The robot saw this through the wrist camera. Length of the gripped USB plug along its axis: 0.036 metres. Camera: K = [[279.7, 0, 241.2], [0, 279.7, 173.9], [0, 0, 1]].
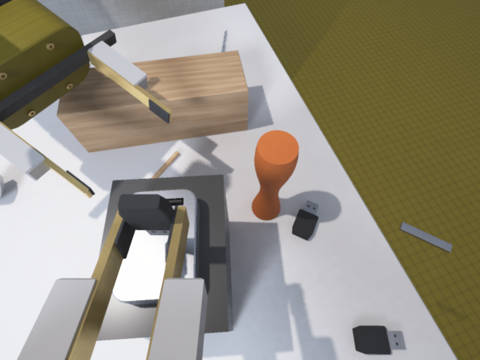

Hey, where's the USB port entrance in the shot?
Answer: (172, 202)
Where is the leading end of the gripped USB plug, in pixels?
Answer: (163, 230)
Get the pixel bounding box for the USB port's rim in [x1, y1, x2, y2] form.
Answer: [161, 197, 183, 206]
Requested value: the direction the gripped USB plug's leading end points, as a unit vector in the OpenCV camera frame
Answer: [0.00, 0.48, 0.88]
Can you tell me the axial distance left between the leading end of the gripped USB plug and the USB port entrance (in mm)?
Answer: 16 mm
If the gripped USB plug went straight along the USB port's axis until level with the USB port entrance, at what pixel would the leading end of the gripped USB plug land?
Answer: (170, 240)
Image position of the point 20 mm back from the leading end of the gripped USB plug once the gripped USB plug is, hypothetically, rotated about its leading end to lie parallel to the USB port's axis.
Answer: (151, 216)
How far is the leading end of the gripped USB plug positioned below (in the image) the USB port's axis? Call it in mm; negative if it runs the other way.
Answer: +22
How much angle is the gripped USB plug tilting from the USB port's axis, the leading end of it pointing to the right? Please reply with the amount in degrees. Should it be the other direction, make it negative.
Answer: 0
